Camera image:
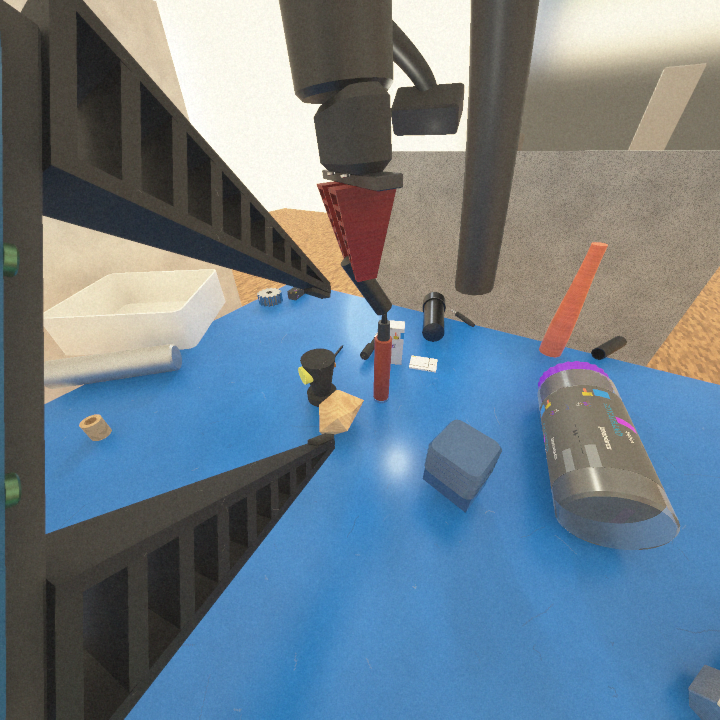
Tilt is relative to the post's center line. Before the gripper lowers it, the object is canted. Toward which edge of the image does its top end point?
Left
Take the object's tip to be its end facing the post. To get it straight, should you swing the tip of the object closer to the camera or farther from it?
closer
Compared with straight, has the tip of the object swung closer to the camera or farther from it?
farther
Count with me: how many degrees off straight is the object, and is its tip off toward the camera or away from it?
10 degrees, away from the camera.
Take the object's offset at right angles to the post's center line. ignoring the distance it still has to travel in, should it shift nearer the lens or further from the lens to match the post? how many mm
further from the lens, 4.6 mm
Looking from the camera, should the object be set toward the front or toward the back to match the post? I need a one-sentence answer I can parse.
It should be set toward the back.
